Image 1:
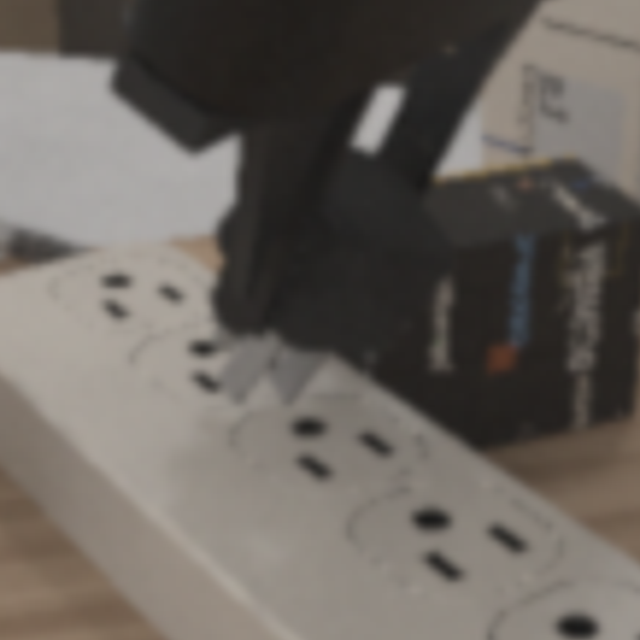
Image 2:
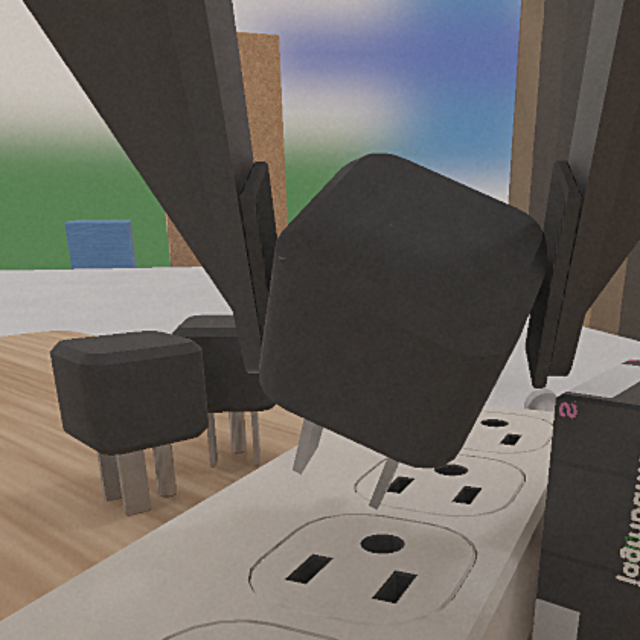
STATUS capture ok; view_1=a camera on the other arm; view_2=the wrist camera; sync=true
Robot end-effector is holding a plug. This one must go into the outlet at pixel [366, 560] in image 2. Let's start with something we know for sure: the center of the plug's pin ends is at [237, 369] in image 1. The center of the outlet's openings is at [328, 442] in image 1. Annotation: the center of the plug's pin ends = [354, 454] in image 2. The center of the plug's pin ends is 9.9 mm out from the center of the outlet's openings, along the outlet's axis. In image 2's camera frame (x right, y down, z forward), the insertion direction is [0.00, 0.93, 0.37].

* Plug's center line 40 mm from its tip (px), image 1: [372, 200]
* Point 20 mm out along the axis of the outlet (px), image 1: [328, 338]
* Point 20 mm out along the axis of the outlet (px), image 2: [365, 424]
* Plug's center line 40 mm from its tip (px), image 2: [427, 237]
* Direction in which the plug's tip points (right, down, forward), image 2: [-0.24, 0.58, 0.78]
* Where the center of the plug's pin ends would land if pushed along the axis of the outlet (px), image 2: [355, 512]
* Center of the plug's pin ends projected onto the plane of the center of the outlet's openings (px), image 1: [238, 419]

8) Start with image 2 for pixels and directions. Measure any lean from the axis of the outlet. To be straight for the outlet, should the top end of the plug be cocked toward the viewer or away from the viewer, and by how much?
Away from the viewer, 32°

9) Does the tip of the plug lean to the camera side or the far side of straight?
It leans to the far side, by 32°.

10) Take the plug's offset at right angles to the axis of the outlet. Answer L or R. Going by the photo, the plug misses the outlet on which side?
L

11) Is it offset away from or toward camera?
Away

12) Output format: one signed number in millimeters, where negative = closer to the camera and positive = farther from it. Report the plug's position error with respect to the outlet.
17

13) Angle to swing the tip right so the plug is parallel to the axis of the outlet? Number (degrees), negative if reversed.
13

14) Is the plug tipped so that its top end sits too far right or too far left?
right

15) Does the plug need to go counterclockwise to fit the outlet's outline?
No

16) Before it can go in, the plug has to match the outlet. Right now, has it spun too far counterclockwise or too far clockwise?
counterclockwise

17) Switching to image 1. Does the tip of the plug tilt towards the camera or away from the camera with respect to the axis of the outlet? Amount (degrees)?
Away, 6 degrees

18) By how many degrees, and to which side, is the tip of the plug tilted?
34° to the left

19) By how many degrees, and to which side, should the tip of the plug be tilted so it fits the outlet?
34° to the right
